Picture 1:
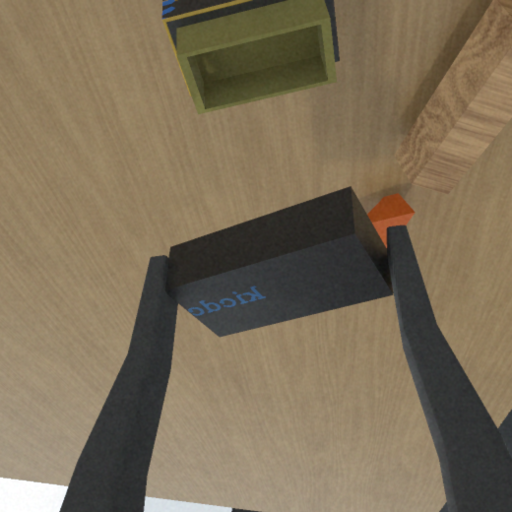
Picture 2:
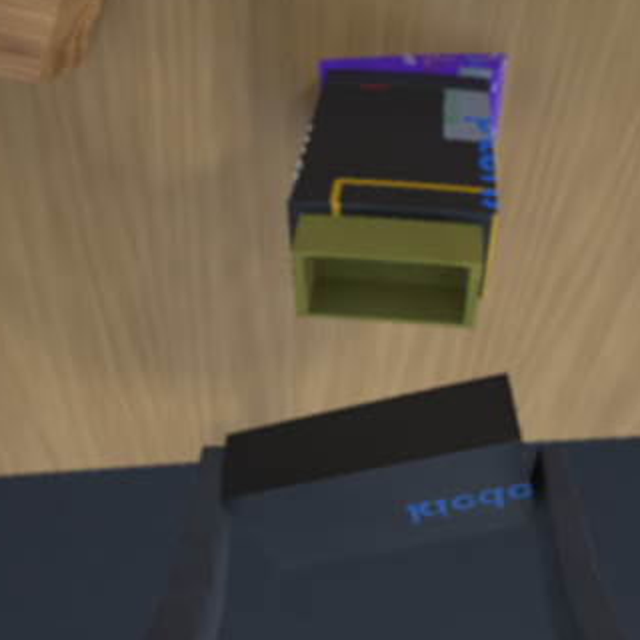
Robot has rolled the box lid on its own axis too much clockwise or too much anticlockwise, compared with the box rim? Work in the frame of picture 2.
anticlockwise

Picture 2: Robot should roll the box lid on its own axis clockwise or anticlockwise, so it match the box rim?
clockwise

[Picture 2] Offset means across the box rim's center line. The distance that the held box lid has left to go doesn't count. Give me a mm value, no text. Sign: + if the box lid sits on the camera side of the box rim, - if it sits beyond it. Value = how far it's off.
13

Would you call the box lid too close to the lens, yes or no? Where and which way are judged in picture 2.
Yes

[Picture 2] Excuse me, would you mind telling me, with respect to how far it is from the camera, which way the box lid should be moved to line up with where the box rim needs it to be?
Farther from the camera

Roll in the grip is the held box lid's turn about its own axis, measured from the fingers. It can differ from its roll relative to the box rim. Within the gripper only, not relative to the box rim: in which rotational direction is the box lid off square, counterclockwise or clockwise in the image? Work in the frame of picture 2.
Counterclockwise

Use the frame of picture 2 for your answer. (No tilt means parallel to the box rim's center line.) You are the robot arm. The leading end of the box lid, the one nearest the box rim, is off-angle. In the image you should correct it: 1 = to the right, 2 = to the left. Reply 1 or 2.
1

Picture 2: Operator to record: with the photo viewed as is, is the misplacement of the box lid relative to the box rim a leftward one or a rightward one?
Rightward
